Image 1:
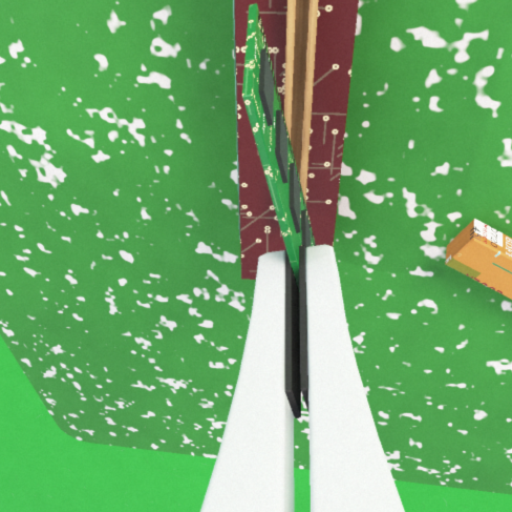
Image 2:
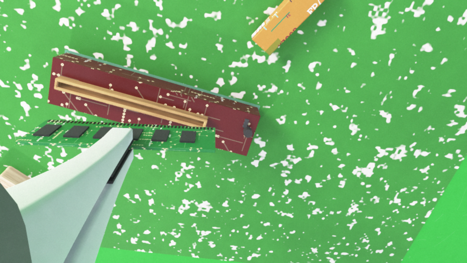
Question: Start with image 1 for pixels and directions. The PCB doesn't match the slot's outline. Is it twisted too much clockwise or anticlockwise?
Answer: anticlockwise
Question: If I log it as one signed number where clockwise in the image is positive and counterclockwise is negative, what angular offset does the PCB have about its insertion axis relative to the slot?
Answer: -13°
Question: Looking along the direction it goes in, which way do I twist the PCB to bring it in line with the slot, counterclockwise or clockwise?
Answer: Twist it 13° clockwise.
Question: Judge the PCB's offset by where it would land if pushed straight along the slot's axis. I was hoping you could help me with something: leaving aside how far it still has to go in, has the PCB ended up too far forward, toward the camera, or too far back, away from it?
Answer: back
